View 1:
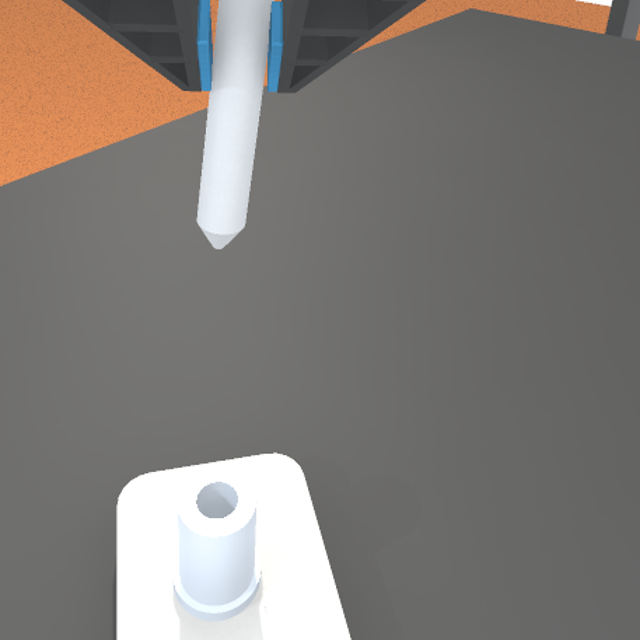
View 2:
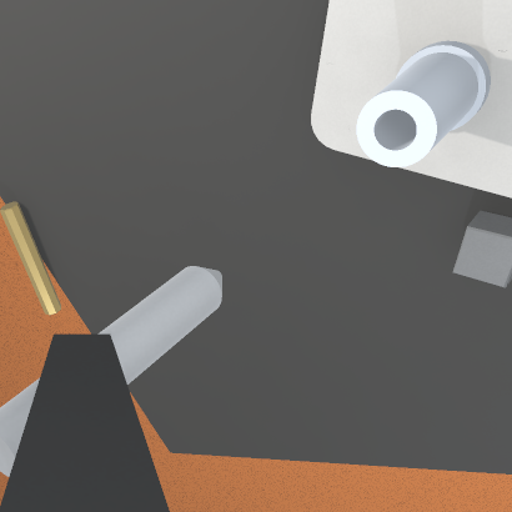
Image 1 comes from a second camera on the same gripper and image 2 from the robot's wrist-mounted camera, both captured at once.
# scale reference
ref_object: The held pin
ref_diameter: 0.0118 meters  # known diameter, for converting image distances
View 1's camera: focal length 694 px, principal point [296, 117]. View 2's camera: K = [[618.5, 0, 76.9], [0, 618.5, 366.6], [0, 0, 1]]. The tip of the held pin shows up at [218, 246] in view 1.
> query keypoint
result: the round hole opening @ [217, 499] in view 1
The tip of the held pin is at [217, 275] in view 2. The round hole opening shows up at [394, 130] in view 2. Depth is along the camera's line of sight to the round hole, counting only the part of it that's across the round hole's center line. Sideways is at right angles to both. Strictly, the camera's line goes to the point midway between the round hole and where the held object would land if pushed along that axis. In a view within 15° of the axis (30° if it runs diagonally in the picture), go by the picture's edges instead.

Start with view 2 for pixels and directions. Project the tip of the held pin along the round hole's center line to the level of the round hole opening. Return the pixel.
[383, 125]

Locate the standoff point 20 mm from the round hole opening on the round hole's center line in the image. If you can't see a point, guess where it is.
[362, 160]

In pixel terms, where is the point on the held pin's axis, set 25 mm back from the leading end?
[151, 328]

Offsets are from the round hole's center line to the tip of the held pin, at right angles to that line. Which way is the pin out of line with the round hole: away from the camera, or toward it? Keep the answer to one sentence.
It is out of line away from the camera.

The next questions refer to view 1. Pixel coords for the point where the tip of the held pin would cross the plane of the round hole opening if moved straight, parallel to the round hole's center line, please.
[217, 489]

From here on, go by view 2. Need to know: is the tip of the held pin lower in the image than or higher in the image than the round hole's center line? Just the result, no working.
Higher

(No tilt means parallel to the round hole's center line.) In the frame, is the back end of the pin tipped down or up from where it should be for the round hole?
up

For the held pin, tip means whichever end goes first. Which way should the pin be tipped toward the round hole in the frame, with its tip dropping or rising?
rising

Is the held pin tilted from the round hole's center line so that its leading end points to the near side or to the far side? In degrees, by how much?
4.9° to the far side

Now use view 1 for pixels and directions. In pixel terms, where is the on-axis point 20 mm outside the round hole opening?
[217, 448]

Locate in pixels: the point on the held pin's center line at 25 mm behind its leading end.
[228, 155]

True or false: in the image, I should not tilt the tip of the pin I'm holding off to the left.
True

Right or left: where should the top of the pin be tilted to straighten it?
left
